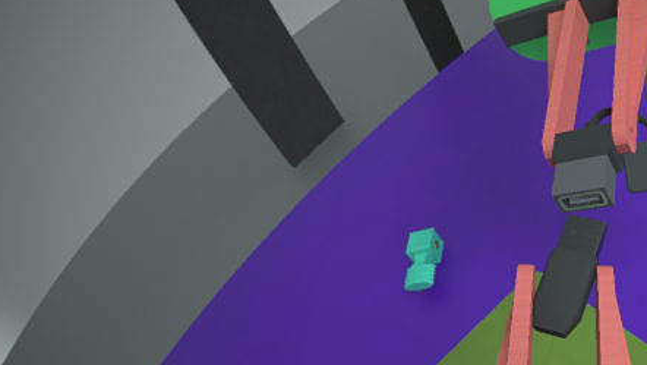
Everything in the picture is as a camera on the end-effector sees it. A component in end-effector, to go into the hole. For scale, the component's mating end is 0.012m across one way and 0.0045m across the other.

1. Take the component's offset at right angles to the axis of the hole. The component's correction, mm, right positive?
-2.3 mm
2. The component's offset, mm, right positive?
2.3 mm
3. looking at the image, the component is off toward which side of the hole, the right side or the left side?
the right side
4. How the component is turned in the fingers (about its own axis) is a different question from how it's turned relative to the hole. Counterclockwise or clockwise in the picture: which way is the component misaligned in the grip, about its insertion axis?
counterclockwise
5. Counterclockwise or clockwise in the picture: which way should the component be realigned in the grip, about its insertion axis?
clockwise
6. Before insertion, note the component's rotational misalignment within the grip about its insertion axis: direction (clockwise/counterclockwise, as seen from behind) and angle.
Counterclockwise, 12°
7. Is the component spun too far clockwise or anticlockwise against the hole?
clockwise
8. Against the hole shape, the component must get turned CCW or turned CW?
CCW
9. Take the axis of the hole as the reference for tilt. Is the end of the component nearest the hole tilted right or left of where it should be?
right
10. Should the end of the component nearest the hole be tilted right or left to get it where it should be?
left
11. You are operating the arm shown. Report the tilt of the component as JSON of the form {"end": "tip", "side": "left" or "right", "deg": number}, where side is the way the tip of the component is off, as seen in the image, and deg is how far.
{"end": "tip", "side": "right", "deg": 12}
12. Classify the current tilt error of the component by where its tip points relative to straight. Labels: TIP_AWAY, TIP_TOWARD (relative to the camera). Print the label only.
TIP_TOWARD
